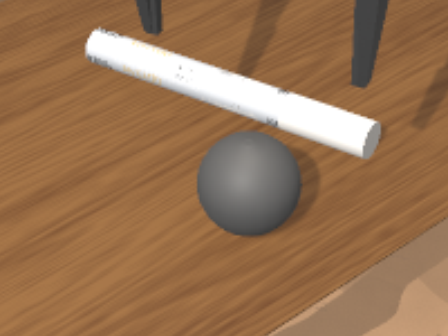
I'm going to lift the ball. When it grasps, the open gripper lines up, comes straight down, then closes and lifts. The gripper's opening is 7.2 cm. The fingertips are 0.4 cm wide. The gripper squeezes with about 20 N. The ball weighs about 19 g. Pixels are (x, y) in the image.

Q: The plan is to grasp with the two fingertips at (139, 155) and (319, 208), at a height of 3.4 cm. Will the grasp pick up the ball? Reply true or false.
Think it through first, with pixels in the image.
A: Way in: clear.
Between the pads: nothing. They close 0.2 cm to the side of it.
Answer: false
